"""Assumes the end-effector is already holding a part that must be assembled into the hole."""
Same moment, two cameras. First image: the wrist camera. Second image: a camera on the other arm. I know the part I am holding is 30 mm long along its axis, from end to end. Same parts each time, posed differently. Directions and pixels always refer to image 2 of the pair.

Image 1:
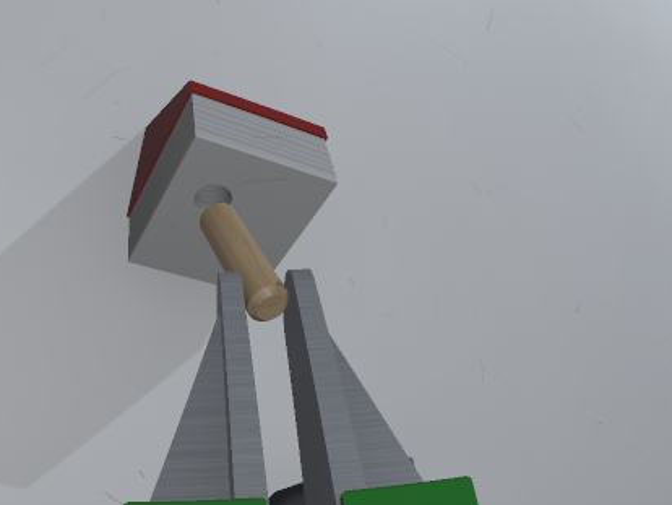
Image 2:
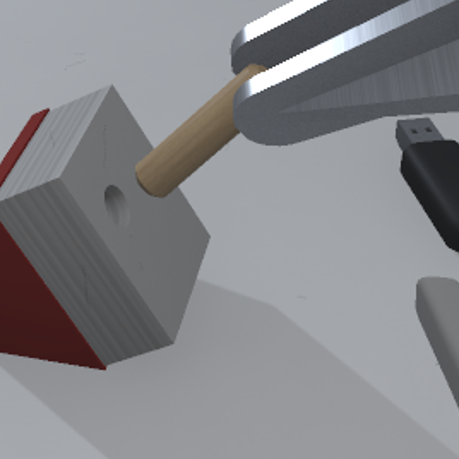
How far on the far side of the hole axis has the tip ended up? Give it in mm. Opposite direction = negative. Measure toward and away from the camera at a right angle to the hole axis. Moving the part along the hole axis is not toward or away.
-2.0
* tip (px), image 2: (146, 184)
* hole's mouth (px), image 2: (117, 206)
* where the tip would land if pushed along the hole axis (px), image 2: (108, 199)
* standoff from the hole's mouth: 8.2 mm

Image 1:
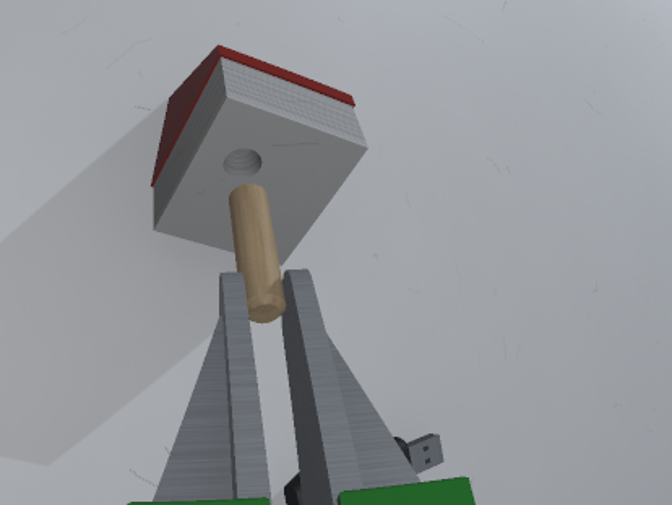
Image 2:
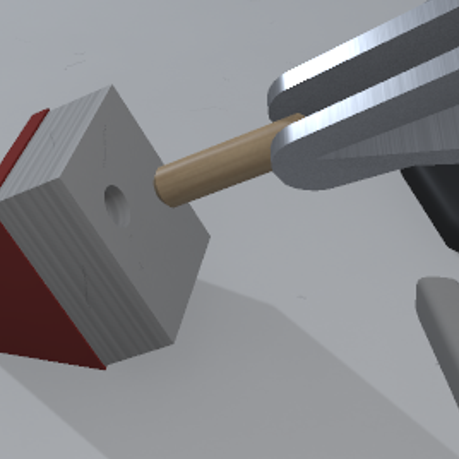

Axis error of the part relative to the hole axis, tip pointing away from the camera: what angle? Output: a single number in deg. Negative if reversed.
0

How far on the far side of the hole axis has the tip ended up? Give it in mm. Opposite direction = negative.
0.0
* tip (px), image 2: (161, 189)
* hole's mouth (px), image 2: (117, 206)
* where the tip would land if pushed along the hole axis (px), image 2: (117, 206)
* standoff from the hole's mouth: 9.6 mm

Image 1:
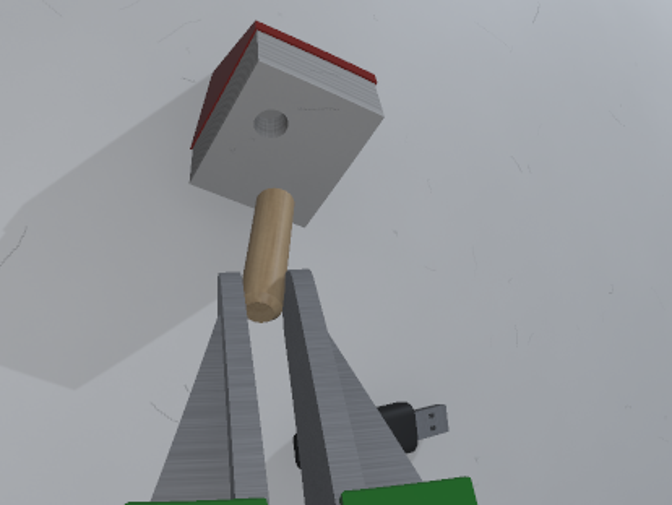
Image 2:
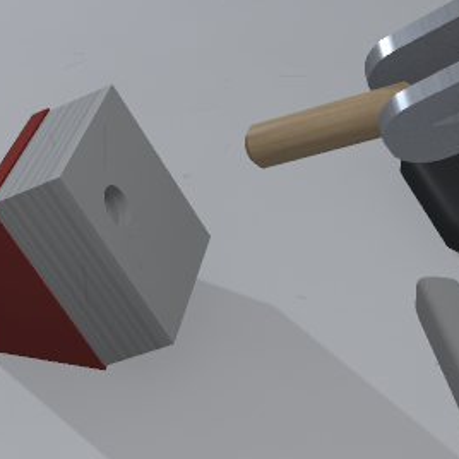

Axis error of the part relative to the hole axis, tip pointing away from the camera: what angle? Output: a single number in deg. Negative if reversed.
5

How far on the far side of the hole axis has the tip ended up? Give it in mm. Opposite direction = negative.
-1.3
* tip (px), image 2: (252, 148)
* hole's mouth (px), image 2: (117, 206)
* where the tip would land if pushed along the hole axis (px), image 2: (112, 202)
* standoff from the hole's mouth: 29.1 mm

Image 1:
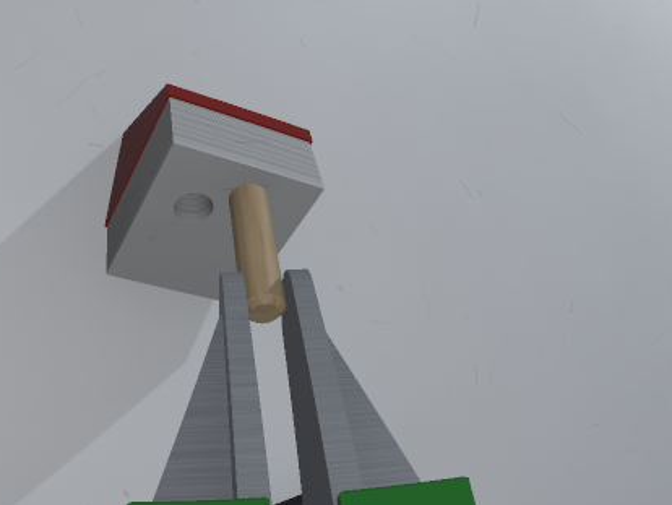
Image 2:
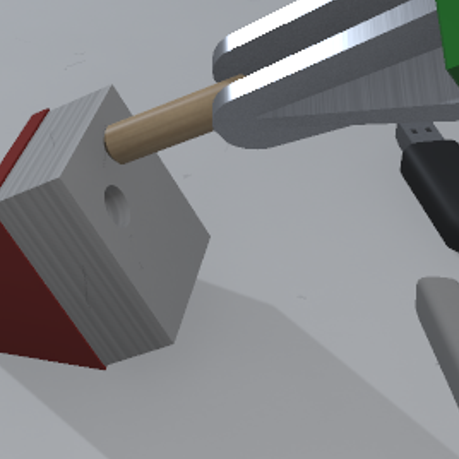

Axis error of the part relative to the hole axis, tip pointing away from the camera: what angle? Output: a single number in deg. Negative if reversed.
1

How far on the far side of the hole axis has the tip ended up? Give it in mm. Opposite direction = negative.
4.3
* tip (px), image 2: (111, 146)
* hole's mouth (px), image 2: (117, 206)
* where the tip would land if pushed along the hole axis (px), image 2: (107, 148)
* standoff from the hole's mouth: 1.1 mm

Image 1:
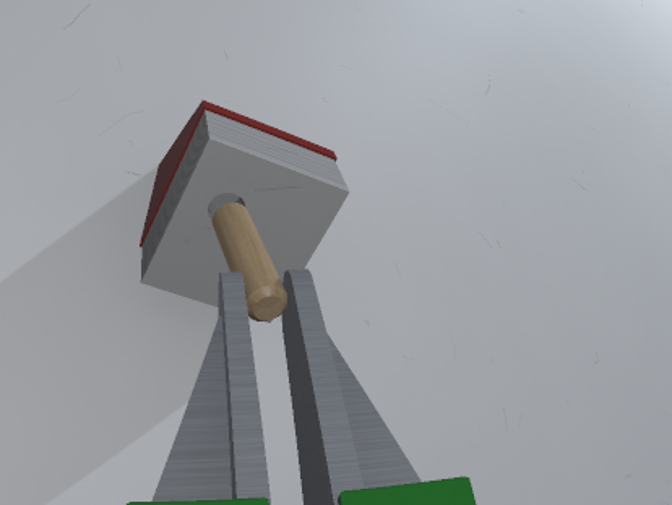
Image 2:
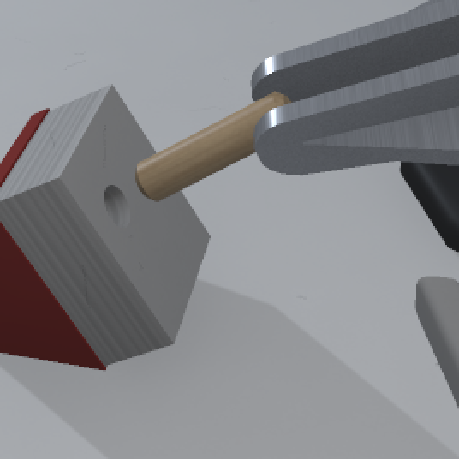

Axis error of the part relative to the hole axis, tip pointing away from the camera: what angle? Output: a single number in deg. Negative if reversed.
-5

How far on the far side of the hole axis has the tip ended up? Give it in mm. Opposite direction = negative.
-2.4
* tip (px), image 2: (143, 184)
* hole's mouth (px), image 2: (117, 206)
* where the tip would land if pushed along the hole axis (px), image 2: (107, 198)
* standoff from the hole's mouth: 7.8 mm
